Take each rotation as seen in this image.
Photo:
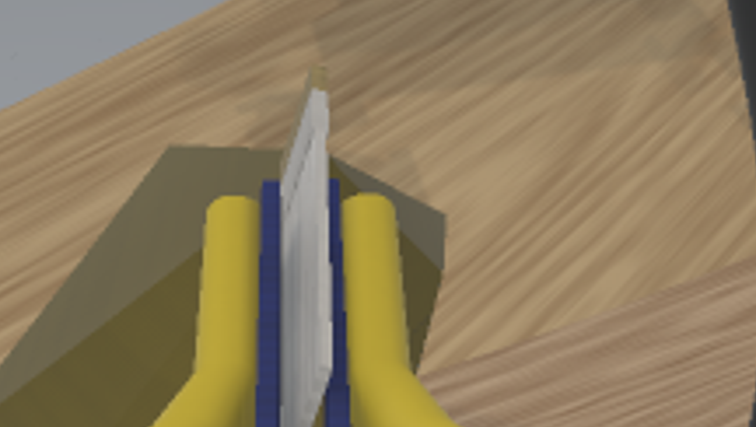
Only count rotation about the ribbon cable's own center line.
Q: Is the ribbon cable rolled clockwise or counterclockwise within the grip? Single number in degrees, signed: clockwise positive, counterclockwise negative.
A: +16
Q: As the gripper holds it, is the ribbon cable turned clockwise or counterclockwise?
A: clockwise
